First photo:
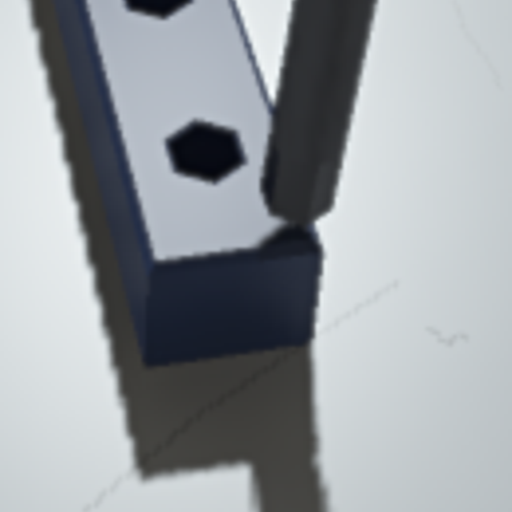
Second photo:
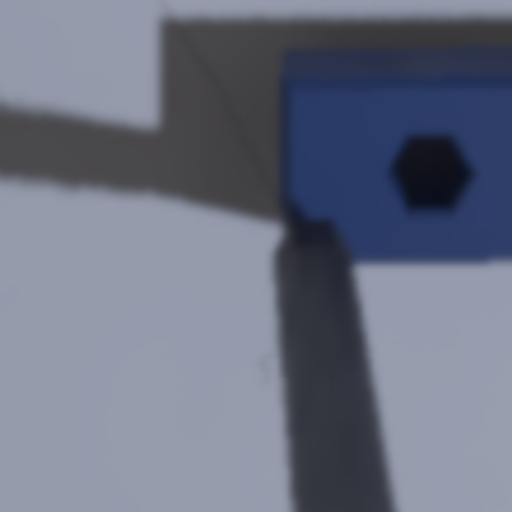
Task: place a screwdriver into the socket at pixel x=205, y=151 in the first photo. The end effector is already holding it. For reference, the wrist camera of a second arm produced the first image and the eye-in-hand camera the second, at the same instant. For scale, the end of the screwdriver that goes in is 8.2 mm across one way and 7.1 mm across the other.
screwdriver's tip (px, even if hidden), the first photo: [295, 202]
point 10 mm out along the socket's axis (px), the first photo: [208, 91]
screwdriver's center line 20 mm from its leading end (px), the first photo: [321, 66]
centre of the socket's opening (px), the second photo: [428, 174]
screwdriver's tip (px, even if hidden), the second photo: [311, 251]
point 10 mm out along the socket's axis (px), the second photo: [432, 196]
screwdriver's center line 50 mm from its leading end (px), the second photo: [336, 454]
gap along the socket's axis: 3.9 mm
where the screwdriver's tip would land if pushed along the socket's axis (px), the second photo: [311, 241]
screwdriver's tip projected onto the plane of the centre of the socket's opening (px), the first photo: [292, 225]
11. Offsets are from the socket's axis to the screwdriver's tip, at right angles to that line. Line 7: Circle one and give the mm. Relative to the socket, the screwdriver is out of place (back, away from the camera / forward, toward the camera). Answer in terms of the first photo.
Forward, toward the camera, 9.3 mm
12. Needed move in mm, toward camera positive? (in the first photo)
-9.3 mm
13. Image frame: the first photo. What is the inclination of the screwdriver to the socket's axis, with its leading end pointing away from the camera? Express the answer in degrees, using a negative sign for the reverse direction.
-4.1
